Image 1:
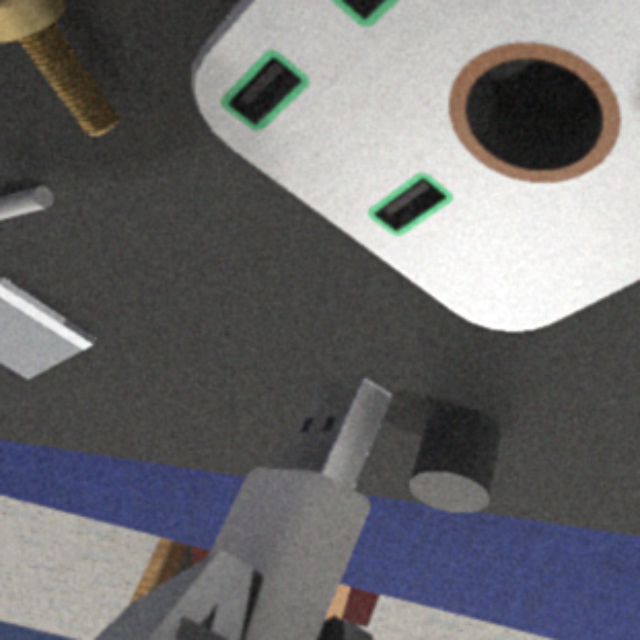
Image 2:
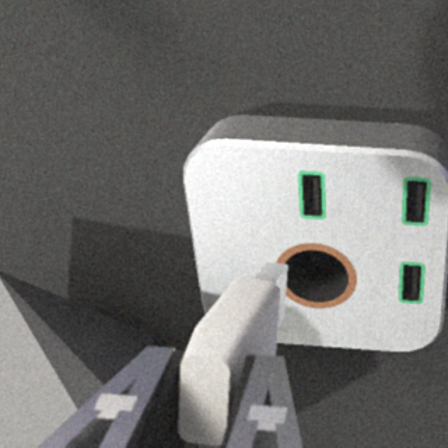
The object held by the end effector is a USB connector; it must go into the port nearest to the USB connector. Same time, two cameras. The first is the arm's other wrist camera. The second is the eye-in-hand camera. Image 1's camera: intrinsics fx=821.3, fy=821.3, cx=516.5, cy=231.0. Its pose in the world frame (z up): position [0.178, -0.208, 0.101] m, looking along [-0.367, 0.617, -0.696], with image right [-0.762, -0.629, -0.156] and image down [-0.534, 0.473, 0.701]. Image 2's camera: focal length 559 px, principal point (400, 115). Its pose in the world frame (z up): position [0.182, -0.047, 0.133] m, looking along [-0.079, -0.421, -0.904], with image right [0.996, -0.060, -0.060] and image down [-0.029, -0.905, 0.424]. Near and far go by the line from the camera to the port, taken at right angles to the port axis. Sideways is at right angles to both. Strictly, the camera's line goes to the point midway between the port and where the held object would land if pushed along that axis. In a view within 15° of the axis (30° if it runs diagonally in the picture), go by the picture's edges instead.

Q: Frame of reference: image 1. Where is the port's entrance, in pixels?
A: (409, 205)
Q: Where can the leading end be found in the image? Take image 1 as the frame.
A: (352, 389)
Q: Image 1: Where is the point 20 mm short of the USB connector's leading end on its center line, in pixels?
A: (278, 554)
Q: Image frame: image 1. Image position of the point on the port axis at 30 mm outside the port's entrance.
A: (350, 369)
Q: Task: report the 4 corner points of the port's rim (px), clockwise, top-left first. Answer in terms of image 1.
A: (372, 213), (423, 176), (448, 196), (396, 232)
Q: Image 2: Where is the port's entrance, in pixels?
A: (312, 195)
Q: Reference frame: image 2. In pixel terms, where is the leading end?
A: (275, 290)
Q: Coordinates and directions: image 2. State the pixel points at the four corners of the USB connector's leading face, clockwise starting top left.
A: (266, 261), (288, 264), (284, 319), (262, 316)
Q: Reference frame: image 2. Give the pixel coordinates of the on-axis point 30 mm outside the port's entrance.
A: (282, 276)
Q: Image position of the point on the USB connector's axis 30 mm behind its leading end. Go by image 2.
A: (212, 387)
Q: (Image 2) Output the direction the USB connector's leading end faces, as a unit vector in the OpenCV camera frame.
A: [0.09, -0.17, 0.98]
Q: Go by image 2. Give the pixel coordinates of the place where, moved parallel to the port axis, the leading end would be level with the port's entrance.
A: (309, 198)
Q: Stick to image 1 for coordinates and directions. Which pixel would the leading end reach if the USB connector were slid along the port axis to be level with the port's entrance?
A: (417, 205)
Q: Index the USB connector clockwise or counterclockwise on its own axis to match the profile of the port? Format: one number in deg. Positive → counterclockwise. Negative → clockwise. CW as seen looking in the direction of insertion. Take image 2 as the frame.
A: +3
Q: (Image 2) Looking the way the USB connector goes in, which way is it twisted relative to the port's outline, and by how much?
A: Clockwise, 3°
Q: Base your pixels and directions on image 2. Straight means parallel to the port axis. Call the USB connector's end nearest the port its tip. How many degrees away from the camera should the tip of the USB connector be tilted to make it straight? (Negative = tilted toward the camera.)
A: -14°
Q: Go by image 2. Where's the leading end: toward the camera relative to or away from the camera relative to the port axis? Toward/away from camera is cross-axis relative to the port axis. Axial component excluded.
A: Away
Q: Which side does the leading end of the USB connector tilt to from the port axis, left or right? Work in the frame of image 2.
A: Right
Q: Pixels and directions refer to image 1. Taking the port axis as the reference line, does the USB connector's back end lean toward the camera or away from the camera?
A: Away
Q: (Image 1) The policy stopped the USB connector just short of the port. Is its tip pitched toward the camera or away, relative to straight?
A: Its tip is pitched toward the camera.
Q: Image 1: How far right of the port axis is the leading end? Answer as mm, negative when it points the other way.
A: +1.1
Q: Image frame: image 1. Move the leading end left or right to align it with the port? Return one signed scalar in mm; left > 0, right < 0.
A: +1.1
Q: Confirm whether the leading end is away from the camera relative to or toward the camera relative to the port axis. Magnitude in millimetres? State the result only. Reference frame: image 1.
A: Toward, 0.6 mm
